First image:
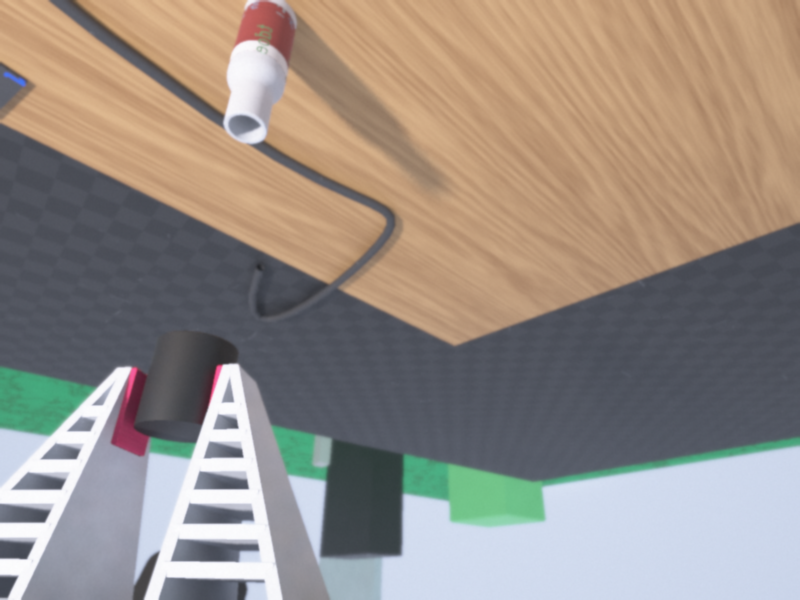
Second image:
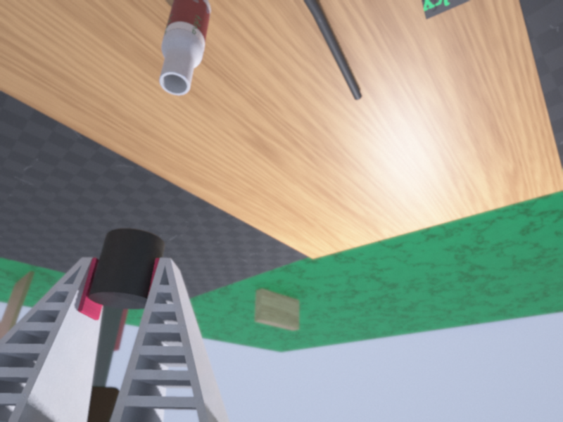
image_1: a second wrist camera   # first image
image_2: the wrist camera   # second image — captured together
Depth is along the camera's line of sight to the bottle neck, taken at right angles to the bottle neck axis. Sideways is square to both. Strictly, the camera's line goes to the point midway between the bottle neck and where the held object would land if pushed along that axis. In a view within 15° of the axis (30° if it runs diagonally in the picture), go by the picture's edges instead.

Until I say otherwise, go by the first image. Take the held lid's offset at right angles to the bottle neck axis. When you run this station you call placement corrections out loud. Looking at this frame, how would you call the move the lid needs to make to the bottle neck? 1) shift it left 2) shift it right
1
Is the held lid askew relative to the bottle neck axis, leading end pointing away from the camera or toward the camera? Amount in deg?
0.0 degrees
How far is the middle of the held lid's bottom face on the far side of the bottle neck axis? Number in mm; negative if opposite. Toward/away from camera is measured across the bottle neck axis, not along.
-0.5
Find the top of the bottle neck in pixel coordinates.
(245, 128)
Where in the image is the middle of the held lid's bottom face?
(198, 347)
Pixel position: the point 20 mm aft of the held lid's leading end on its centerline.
(179, 432)
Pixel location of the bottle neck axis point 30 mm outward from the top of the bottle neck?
(227, 205)
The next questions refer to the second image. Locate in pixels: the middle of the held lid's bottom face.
(136, 240)
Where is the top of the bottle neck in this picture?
(174, 84)
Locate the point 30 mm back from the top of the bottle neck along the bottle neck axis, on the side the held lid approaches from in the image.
(162, 139)
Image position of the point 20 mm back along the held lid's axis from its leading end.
(122, 301)
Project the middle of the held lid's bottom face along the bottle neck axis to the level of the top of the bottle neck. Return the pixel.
(172, 84)
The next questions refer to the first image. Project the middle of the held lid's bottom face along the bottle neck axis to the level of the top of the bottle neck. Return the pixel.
(248, 127)
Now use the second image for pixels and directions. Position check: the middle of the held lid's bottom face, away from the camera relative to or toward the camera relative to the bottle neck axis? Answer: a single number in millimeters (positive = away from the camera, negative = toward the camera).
+0.4
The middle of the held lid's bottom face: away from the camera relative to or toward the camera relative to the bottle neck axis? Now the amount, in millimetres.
Away, 0.4 mm
